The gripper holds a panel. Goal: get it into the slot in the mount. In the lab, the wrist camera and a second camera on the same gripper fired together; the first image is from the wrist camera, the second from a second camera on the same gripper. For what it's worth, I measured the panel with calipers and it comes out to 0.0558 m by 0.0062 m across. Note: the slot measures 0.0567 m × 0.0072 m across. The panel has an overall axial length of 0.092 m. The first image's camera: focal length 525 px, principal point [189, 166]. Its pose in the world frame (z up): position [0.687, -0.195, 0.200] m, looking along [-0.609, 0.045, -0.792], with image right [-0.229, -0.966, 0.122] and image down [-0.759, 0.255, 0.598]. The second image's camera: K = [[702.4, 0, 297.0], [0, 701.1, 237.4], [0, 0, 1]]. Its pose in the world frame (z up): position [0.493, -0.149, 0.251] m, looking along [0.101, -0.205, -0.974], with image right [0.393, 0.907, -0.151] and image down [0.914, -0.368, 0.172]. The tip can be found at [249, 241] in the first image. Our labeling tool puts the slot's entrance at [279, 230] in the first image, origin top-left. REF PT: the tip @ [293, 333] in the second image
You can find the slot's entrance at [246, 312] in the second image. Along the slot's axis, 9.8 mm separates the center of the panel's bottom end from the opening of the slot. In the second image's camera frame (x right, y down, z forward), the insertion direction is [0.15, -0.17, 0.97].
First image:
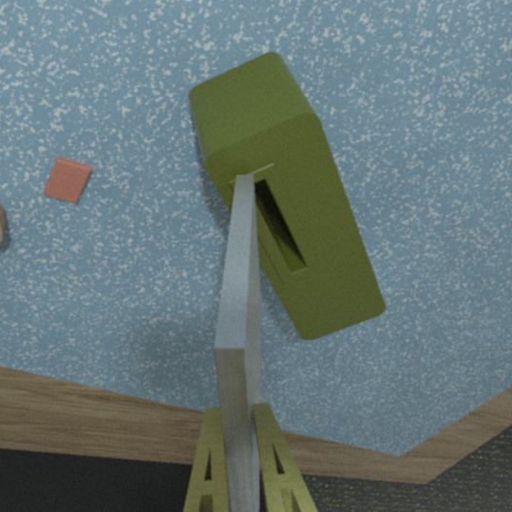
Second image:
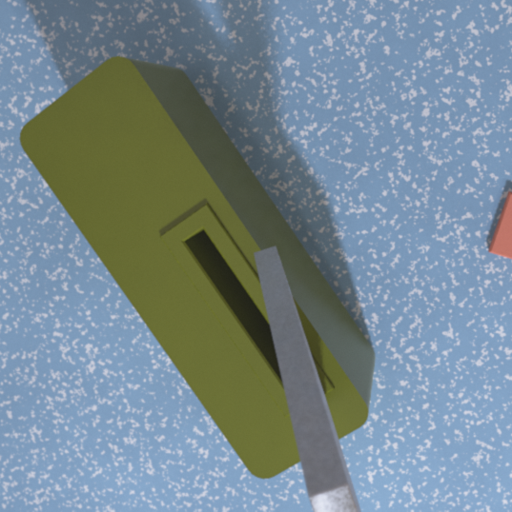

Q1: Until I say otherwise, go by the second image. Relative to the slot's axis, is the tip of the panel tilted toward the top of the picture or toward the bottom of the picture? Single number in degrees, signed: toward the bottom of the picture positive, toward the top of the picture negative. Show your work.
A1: Tip at [293, 333]
50 mm back along its center line: [325, 447]
If it were straight, that would be at [256, 404]
The difference has a component of 45.8 px toward the bottom of the picture
At about 4.3 px/mm, that's 45.8 / 4.3 = 10.7 mm
Its tail end leans asin(10.7 / 50) = 12° that way, so its tip points toward the top of the picture
=> -12

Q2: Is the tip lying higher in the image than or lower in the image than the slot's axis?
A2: Lower

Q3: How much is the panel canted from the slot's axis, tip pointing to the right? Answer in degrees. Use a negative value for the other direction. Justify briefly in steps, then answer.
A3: Tip at [293, 333]
50 mm back along its center line: [325, 447]
If it were straight, that would be at [256, 404]
The difference has a component of 65.9 px to the right
At about 4.54 px/mm, that's 65.9 / 4.54 = 14.5 mm
Its tail end leans asin(14.5 / 50) = 17° that way, so its tip points to the left
=> -17

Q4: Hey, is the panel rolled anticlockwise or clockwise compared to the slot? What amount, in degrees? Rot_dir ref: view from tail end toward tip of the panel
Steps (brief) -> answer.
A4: Across its tip, its midline runs from [282, 337] to [303, 330]
Matched to the slot, that would run from [284, 339] to [302, 327]
So it's rolled about 19° clockwise
=> 19 degrees clockwise
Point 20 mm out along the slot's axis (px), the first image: [293, 267]
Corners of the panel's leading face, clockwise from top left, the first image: [236, 174], [253, 174], [261, 302], [245, 302]
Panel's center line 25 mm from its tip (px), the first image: [247, 278]
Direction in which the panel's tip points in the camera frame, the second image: [-0.15, -0.38, 0.91]
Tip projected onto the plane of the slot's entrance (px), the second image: [298, 323]
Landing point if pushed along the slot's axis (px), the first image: [244, 223]
